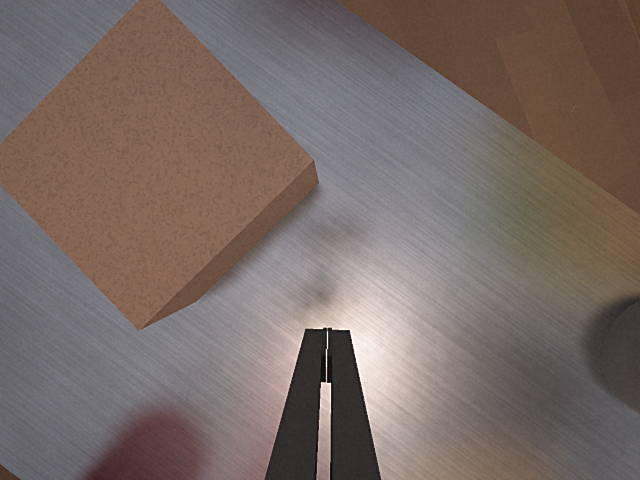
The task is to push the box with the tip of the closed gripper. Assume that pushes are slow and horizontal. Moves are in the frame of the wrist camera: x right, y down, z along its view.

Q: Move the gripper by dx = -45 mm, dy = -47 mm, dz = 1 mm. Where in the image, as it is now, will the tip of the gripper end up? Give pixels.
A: (215, 223)

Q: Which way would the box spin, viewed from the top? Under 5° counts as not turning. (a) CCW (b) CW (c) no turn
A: c
